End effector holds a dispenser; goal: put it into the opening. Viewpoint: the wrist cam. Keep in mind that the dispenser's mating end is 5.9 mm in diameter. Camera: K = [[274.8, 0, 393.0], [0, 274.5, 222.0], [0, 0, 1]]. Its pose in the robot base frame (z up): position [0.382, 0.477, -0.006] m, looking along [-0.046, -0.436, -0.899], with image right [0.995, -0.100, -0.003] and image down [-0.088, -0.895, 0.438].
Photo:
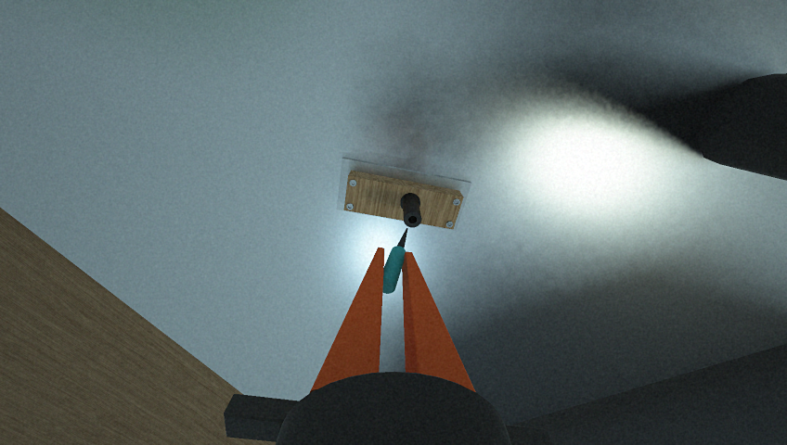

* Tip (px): (407,228)
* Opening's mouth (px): (412,219)
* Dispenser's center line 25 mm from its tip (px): (401,244)
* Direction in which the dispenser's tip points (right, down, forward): [0.20, -0.40, 0.90]
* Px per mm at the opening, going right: 1.2
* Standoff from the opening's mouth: 20.2 mm
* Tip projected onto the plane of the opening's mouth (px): (406,217)
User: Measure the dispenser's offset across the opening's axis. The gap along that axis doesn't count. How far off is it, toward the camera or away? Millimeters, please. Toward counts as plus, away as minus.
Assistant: +2.9 mm
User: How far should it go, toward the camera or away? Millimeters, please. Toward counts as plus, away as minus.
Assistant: -2.9 mm
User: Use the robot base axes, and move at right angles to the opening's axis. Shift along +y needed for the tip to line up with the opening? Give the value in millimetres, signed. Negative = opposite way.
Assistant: -2.7
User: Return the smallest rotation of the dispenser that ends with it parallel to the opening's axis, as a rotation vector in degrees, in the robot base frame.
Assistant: [3, 11, 0]
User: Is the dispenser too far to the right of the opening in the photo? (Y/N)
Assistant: N
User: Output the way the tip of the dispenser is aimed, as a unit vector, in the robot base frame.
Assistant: [0.19, -0.05, -0.98]
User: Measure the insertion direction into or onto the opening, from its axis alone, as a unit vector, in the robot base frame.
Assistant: [0.00, 0.00, -1.00]
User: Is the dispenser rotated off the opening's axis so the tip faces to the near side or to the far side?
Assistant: Far side
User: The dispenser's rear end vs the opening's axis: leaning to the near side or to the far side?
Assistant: Near side
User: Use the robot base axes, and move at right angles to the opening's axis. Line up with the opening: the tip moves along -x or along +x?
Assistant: +x
